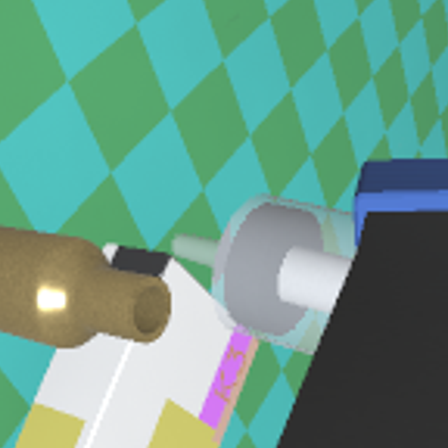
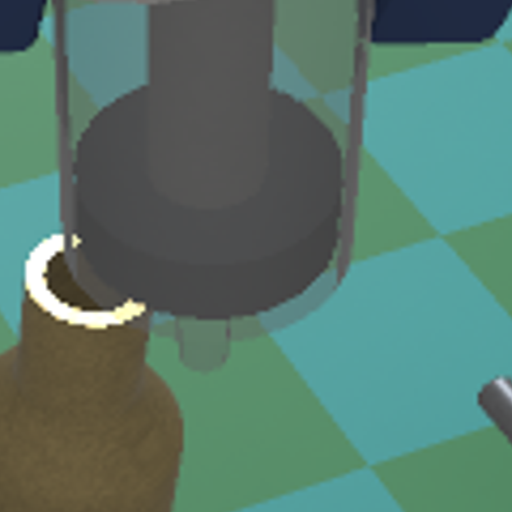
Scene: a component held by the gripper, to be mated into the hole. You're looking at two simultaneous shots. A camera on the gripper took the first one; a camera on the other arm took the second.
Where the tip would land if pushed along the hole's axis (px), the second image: [202, 357]
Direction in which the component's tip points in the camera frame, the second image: [0.13, 0.71, 0.69]
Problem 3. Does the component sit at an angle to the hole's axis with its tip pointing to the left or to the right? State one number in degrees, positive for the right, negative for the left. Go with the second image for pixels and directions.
5.7
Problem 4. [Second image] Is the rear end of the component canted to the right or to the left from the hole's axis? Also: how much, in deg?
Left, 5.7°
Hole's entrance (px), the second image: [91, 277]
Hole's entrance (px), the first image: [150, 310]
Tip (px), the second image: [203, 354]
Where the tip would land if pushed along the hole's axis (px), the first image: [177, 244]
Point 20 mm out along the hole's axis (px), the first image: [250, 331]
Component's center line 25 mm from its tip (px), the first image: [311, 278]
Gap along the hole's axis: 0 mm
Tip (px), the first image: [179, 244]
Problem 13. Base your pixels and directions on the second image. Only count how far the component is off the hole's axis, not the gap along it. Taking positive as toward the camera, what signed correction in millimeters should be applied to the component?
-7 mm
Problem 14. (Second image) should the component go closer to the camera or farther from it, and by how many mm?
farther from the camera, 7 mm
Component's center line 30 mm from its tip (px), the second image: [208, 86]
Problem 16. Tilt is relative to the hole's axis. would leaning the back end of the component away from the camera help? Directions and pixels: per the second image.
yes
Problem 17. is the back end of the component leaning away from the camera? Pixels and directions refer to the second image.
no
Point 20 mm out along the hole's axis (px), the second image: [113, 100]
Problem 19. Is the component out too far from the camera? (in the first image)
Yes
